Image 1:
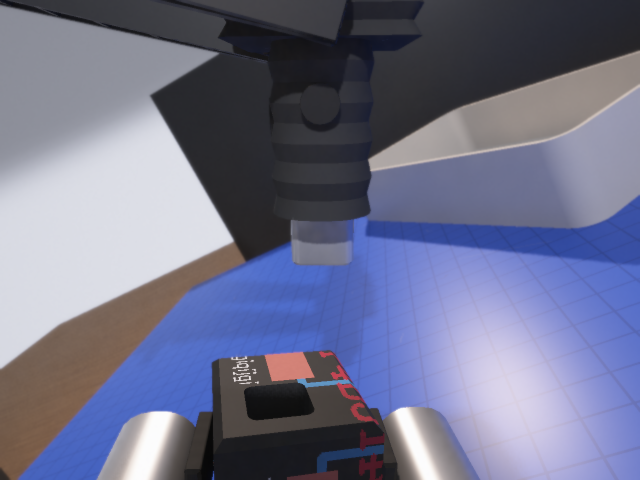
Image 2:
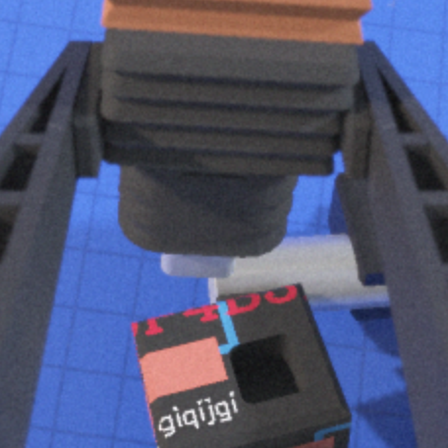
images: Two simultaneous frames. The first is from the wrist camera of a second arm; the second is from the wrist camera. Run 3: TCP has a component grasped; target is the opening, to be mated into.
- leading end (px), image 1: (323, 255)
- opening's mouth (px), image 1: (278, 400)
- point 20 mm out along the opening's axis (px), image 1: (279, 281)
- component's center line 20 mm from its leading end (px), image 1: (322, 139)
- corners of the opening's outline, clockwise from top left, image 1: (243, 387), (303, 381), (316, 414), (248, 421)
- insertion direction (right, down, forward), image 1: [-0.02, 0.98, 0.19]
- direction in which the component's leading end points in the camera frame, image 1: [0.01, 0.95, 0.31]
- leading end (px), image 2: (198, 248)
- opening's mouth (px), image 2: (267, 368)
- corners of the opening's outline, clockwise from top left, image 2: (226, 347), (289, 331), (310, 389), (244, 406)
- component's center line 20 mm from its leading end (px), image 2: (209, 161)
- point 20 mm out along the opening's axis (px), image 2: (267, 294)
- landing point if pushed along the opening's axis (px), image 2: (205, 332)
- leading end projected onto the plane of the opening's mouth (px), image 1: (319, 373)

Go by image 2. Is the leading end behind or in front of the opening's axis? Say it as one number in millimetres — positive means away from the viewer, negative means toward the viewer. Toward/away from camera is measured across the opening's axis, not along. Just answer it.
7

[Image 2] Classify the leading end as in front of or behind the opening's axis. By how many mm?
7 mm behind

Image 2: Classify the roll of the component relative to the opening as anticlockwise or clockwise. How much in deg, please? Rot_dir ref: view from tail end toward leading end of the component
15° clockwise

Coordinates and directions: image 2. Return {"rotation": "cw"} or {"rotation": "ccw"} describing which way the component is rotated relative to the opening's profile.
{"rotation": "cw"}

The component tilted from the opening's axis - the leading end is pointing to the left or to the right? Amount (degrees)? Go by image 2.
7° left

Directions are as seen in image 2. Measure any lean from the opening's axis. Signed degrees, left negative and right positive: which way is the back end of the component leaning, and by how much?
+7°

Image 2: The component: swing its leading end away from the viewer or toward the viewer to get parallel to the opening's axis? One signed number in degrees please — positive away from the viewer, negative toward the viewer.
-2

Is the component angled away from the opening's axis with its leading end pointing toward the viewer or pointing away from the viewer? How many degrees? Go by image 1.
7° away

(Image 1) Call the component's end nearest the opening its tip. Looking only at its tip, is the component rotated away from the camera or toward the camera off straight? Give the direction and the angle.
Away from the camera, 7°
